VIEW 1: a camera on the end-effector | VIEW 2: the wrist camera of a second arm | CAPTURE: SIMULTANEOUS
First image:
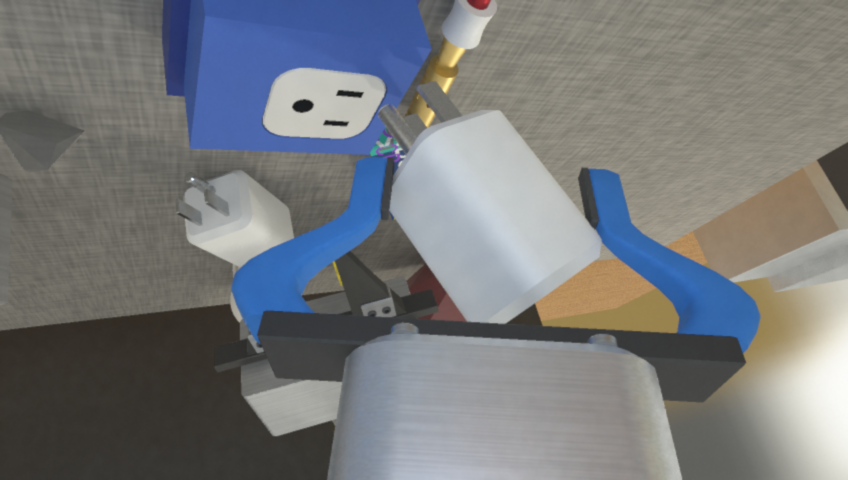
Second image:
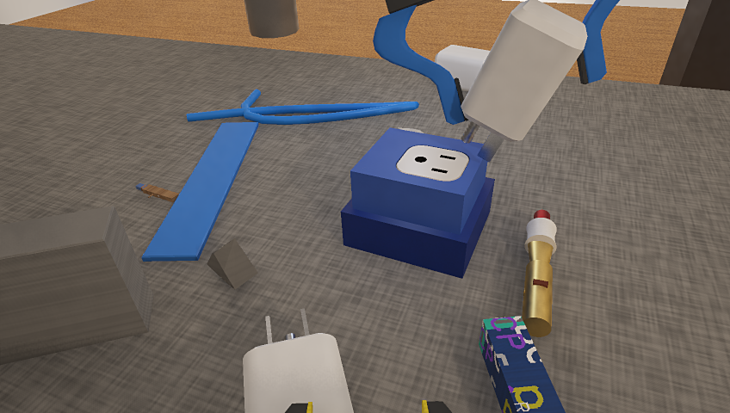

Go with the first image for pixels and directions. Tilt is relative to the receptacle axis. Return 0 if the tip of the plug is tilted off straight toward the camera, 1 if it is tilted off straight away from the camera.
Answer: 0
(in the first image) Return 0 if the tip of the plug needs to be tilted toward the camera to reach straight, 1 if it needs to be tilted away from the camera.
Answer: 1
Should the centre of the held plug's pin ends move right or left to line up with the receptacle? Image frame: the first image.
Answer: Left
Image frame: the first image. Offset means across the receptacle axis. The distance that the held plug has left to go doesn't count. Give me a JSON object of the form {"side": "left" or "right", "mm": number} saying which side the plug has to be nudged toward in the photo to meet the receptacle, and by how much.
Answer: {"side": "left", "mm": 20}
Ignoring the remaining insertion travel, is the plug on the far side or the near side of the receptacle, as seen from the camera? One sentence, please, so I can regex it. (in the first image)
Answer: It is on the near side.
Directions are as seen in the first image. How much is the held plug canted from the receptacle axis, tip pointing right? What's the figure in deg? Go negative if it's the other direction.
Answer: -20
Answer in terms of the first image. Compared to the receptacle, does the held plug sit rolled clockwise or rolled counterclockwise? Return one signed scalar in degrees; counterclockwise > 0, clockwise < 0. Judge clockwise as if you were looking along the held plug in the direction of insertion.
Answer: -1
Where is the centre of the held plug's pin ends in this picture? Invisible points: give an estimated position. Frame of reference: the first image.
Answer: (401, 104)
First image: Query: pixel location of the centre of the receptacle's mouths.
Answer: (324, 107)
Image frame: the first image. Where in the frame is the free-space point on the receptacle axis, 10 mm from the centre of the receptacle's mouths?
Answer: (331, 138)
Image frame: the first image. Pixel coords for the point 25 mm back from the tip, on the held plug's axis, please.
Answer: (456, 178)
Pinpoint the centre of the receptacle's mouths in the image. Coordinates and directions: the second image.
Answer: (432, 161)
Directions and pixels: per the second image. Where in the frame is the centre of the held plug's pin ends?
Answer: (476, 147)
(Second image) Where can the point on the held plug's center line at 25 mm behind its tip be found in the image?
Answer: (504, 100)
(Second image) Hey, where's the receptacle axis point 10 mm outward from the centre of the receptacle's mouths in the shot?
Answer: (434, 142)
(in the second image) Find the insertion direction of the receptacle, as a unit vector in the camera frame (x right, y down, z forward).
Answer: [0.03, 0.80, 0.59]
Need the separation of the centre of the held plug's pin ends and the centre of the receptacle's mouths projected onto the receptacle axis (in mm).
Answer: 6
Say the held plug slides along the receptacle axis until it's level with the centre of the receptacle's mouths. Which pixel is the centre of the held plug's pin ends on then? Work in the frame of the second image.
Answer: (475, 157)
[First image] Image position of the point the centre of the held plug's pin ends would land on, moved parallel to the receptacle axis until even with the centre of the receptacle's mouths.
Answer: (396, 87)
